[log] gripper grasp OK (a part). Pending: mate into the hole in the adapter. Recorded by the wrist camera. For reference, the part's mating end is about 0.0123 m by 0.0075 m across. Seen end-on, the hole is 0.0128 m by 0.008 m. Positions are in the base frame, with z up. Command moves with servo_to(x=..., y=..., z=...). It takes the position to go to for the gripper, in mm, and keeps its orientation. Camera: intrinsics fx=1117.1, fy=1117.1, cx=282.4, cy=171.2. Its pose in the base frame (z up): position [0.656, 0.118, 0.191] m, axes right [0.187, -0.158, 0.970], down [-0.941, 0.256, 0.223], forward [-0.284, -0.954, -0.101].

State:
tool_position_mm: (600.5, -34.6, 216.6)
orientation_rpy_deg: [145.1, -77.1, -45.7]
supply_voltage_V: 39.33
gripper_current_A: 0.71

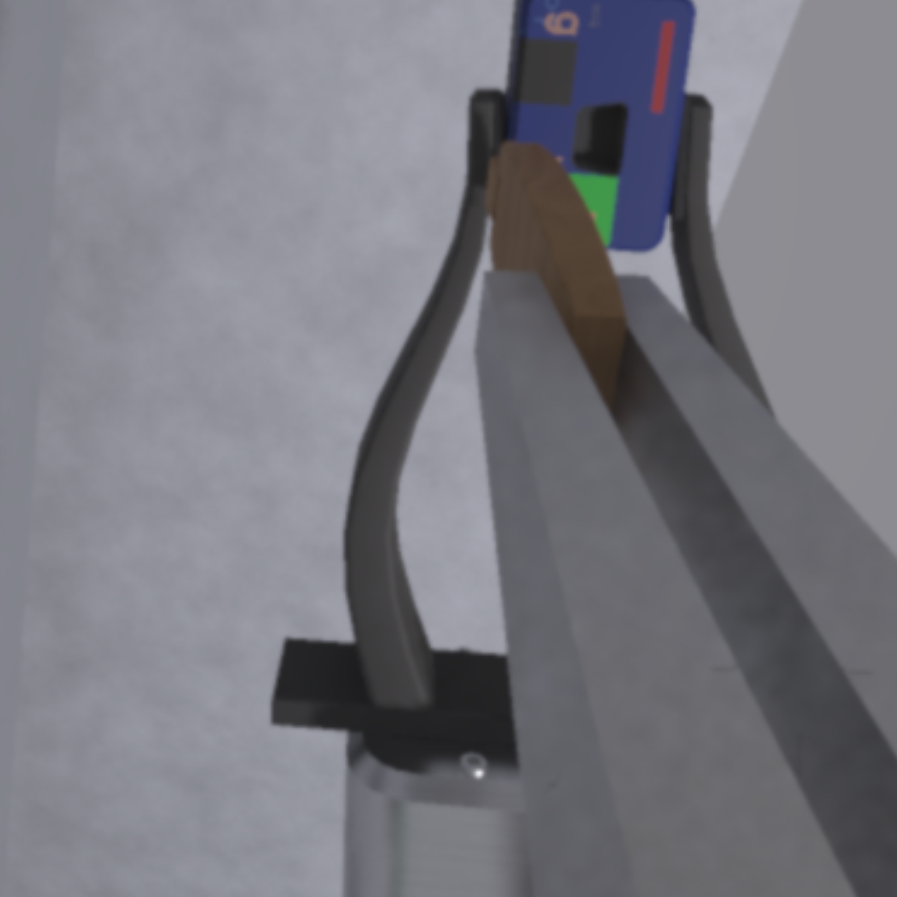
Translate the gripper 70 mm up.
servo_to(x=600.5, y=-34.6, z=286.6)
